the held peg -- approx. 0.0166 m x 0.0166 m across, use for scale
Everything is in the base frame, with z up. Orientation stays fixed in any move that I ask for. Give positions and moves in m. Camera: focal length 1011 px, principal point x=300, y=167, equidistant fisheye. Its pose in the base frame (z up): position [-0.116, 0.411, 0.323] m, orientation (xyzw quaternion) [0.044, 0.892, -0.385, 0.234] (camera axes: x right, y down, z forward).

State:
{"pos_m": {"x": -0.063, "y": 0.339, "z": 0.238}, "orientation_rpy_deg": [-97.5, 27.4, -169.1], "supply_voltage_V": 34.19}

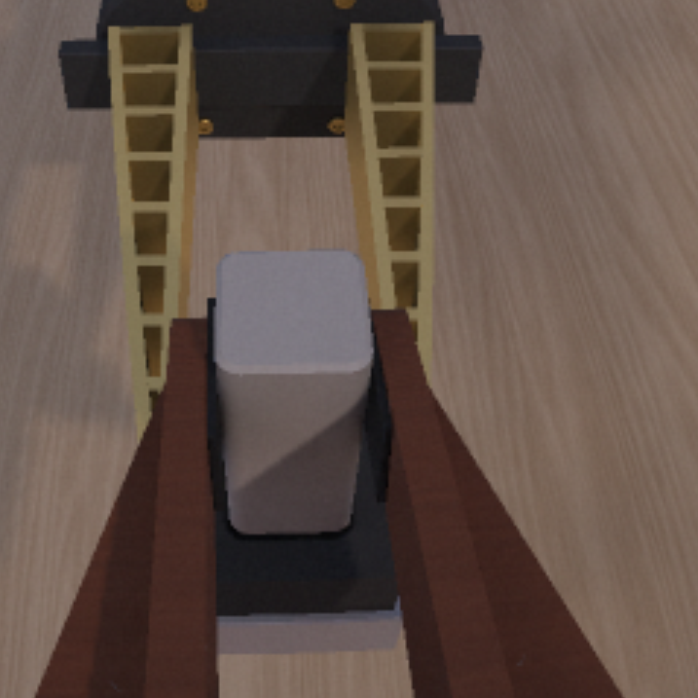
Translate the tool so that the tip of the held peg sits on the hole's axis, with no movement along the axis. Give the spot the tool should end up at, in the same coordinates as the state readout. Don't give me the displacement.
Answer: {"x": -0.063, "y": 0.339, "z": 0.238}

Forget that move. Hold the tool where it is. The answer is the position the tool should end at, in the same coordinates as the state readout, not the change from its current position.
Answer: {"x": -0.063, "y": 0.339, "z": 0.238}
